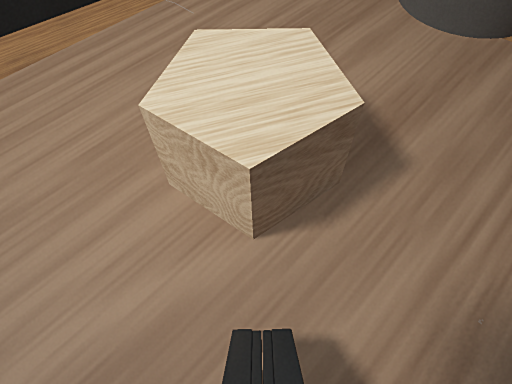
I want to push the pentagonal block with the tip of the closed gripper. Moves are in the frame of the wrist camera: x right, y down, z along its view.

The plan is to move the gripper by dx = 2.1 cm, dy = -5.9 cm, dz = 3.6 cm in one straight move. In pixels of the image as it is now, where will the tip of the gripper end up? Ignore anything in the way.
[317, 149]

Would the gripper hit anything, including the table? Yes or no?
Yes

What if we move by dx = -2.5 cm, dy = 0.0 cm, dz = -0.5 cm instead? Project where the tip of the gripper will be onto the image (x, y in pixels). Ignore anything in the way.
[159, 369]

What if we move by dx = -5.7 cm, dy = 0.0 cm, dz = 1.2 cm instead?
[67, 340]
